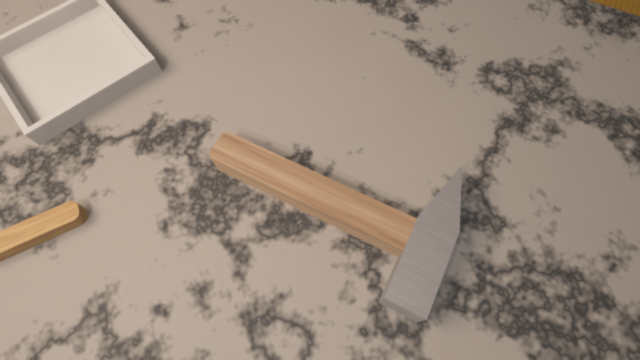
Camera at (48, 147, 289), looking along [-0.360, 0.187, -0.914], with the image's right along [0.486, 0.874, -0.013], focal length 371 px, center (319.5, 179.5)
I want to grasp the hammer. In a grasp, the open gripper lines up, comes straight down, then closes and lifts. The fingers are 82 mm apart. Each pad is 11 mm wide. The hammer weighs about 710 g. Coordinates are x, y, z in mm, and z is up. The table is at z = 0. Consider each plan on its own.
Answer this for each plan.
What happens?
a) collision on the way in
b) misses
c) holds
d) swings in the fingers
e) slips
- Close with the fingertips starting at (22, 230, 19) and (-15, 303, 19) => a
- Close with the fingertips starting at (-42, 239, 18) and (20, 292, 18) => d
